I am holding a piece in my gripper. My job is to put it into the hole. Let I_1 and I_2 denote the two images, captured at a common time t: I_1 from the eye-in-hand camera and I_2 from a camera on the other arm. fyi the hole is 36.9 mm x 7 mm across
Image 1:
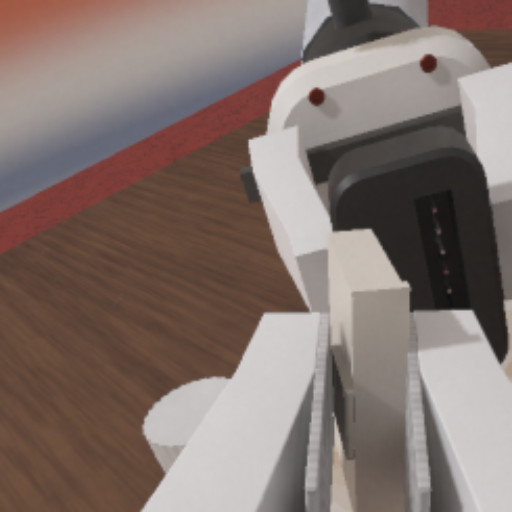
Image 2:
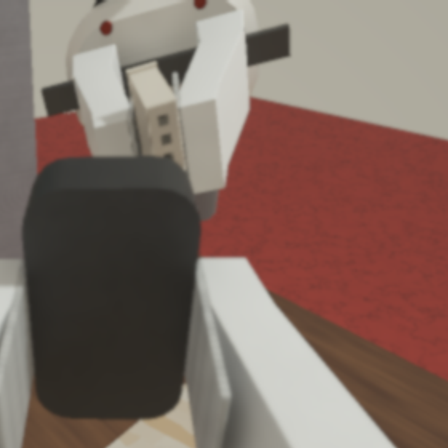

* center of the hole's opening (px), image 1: (449, 284)
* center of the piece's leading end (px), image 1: (351, 341)
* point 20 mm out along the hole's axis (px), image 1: (464, 331)
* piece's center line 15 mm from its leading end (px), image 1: (366, 382)
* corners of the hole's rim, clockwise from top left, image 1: (413, 199), (451, 189), (479, 359), (446, 367)
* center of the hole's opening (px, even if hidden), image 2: (87, 281)
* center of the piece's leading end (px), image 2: (172, 184)
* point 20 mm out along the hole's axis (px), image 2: (90, 237)
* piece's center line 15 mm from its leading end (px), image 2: (161, 159)
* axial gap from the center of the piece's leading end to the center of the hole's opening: 30 mm
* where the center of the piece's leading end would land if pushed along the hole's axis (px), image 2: (184, 242)
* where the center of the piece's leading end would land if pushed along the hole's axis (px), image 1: (345, 268)
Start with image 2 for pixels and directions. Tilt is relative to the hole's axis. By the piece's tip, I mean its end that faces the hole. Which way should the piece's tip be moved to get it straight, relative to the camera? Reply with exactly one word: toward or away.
toward
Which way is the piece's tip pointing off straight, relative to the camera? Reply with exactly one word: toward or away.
away
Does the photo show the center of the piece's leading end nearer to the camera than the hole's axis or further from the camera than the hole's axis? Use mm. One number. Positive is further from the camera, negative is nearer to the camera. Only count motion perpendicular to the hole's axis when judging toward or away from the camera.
-7
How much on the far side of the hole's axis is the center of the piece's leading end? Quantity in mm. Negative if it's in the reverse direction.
-7
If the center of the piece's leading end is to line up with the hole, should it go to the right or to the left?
left
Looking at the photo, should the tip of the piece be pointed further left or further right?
It should be pointed further left.
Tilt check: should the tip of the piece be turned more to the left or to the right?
left
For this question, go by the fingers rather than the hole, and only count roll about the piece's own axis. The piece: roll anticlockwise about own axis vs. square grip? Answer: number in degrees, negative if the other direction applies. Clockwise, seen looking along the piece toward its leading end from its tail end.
0.4
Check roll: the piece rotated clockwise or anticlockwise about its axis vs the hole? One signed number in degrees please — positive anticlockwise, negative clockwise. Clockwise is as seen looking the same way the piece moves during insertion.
-12.8
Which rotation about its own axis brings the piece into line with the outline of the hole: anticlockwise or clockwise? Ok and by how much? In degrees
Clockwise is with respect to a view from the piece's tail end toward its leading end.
anticlockwise, 12.8°
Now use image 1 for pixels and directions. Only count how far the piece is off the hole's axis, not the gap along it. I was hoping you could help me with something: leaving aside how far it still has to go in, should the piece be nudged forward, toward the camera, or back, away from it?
back
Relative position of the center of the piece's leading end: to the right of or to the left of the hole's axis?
left
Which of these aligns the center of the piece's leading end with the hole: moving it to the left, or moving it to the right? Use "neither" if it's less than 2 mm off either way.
right
